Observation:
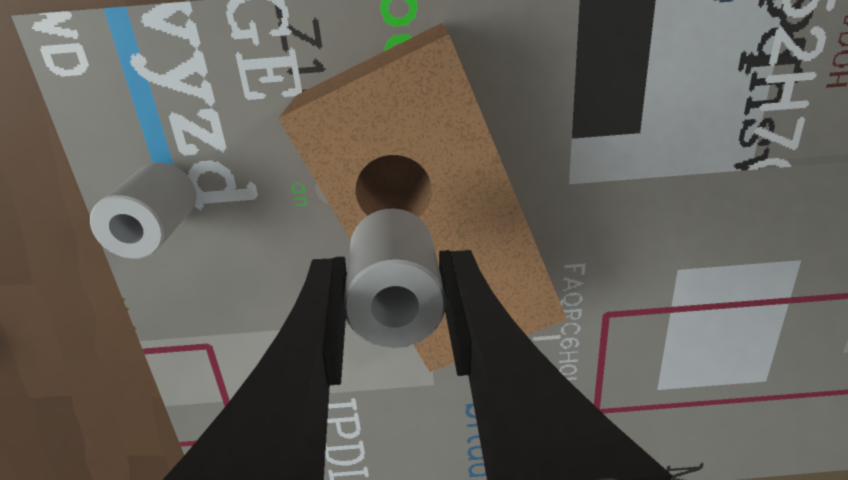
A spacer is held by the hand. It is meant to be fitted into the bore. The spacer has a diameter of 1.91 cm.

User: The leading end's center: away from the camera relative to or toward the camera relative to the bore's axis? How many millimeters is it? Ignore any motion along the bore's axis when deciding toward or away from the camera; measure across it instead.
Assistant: 4 mm away
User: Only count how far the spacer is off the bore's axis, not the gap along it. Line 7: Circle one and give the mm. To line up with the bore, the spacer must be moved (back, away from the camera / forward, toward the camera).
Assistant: Forward, toward the camera, 4 mm
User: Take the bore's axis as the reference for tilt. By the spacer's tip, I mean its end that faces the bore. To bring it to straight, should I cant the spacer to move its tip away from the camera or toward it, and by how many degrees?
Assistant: Tip toward the camera, 3.6°
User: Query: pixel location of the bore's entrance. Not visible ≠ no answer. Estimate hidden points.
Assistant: (393, 191)
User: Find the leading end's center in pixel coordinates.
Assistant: (391, 247)
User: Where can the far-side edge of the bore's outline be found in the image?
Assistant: (392, 225)
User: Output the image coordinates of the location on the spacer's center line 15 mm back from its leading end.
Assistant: (393, 277)
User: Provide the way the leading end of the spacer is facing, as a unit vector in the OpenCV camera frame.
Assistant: [-0.08, -0.40, 0.91]
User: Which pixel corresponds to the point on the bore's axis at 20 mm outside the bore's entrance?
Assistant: (392, 224)
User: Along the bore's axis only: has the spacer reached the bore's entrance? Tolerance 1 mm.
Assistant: No
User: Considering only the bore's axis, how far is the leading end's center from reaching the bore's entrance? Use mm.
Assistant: 23 mm
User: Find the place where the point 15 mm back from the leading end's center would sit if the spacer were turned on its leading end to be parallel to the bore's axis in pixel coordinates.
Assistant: (390, 281)
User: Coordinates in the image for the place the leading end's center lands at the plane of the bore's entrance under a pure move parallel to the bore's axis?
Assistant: (393, 206)
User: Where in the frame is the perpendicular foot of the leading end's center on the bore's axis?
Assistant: (392, 230)
